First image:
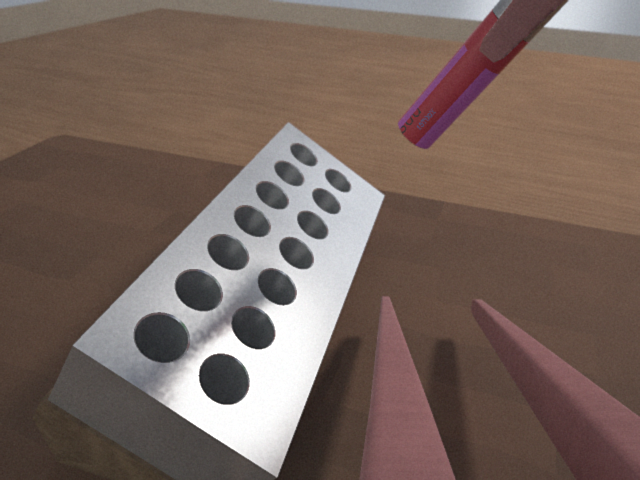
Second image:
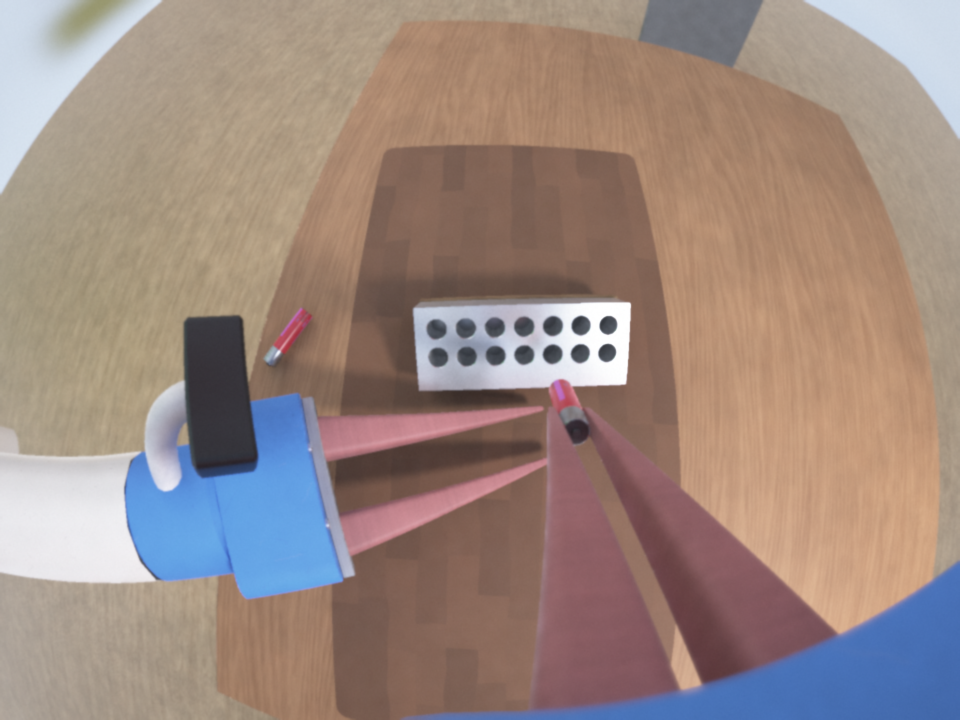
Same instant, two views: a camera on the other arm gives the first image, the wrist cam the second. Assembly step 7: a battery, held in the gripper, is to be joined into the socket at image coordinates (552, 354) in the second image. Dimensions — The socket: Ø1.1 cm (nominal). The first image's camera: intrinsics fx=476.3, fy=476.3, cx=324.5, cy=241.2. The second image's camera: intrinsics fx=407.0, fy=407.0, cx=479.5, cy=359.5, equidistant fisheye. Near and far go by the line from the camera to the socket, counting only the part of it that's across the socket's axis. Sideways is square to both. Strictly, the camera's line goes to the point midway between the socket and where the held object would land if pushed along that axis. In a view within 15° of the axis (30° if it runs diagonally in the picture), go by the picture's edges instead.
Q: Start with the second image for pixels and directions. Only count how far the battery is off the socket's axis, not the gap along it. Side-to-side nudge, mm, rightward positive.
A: 5.5 mm
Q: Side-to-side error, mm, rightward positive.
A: -5.5 mm
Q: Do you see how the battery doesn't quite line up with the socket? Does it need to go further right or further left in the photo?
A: It needs to go further right.
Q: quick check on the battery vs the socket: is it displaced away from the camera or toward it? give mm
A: away from the camera, 2.0 mm
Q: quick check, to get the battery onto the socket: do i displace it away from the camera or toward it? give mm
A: toward the camera, 2.0 mm
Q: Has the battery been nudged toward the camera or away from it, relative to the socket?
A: Away from it
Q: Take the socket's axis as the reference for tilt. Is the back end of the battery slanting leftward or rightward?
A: It slants leftward.
